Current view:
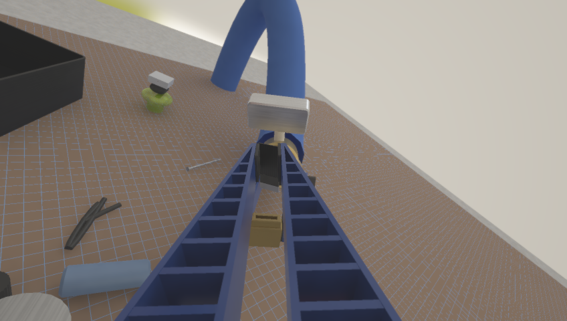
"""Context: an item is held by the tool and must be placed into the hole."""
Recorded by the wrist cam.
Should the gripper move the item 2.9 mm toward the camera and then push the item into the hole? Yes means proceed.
No. Swing the item's back end 7° right and 6° toward the camera, pivoting on its tip. Twist it 27° counterclockwise, as seen from its back end. Then make that move, and guide it straight in.
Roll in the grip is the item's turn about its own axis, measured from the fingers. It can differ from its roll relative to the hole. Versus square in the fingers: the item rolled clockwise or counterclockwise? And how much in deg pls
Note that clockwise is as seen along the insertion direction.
clockwise, 27°
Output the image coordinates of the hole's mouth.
(266, 217)
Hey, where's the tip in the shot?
(269, 189)
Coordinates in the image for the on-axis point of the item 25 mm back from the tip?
(268, 152)
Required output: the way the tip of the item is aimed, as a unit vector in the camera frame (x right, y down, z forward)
[-0.01, 0.89, 0.46]
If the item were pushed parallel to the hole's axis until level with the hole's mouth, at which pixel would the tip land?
(266, 213)
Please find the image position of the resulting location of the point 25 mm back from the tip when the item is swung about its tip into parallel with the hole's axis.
(273, 154)
